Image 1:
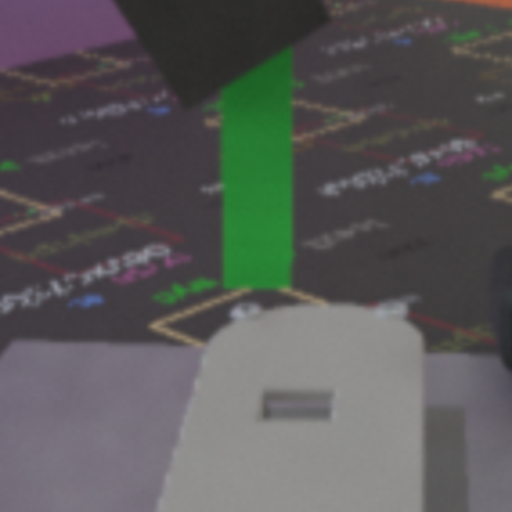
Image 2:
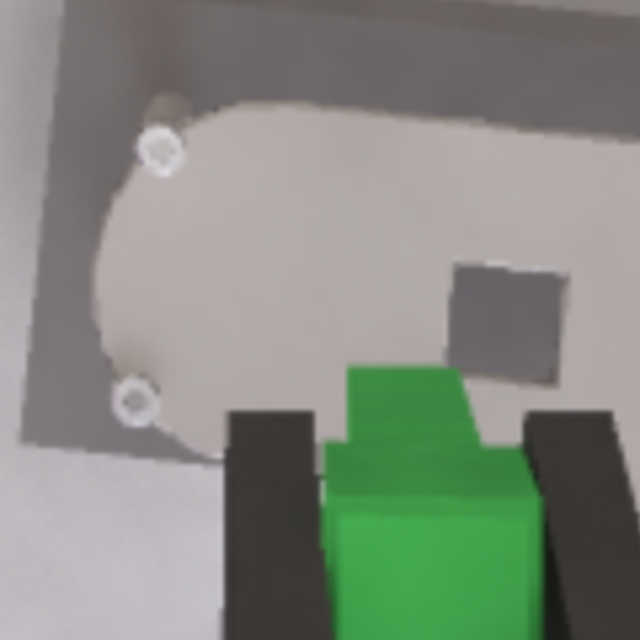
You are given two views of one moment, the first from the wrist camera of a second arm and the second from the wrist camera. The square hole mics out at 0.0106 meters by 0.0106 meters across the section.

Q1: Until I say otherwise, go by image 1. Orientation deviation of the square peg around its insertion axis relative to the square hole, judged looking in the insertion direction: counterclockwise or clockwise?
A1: counterclockwise
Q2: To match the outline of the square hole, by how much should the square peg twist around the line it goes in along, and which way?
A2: Clockwise, 6°.
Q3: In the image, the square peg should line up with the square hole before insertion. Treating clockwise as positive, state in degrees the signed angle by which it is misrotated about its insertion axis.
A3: -6°
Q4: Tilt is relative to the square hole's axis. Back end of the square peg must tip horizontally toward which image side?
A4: Left
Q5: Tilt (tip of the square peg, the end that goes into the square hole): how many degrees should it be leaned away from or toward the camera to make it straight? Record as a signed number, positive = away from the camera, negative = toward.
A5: 2°
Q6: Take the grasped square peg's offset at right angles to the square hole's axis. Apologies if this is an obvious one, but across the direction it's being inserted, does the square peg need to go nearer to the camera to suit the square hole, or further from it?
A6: nearer
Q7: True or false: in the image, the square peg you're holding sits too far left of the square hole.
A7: True
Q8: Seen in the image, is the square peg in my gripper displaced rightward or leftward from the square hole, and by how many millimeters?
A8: Leftward, 5 mm
